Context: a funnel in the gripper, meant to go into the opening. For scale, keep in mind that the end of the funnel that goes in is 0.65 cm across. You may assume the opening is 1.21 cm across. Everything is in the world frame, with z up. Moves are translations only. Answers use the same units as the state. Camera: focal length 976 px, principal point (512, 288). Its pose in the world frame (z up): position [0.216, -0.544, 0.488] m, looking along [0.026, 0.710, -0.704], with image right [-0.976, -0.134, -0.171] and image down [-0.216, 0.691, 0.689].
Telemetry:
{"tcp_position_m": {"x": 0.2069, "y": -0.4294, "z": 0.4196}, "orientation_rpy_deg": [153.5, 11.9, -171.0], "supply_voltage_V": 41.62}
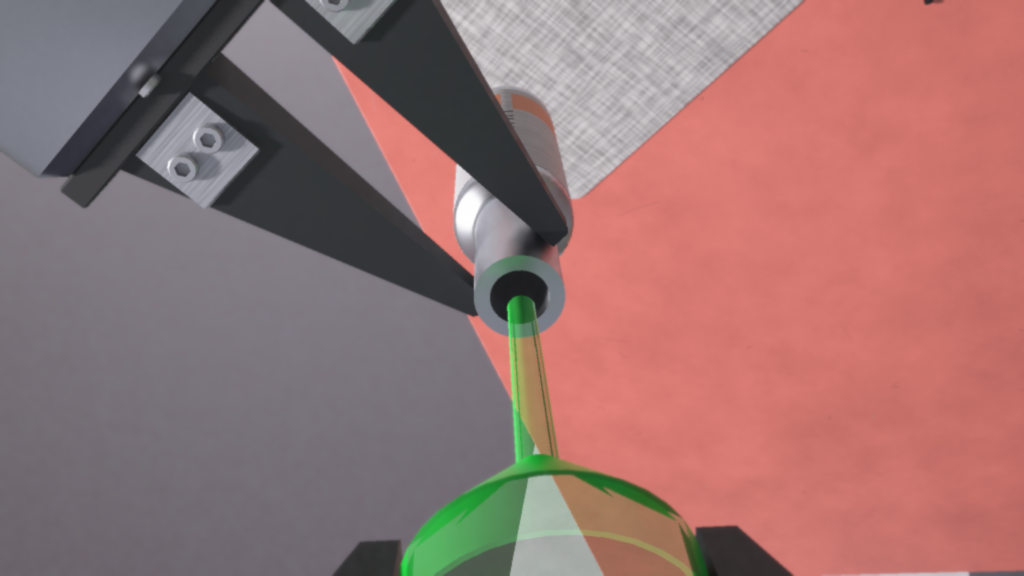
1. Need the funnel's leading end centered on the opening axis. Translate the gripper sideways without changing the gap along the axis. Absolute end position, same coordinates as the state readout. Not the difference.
{"x": 0.2064, "y": -0.4271, "z": 0.4204}
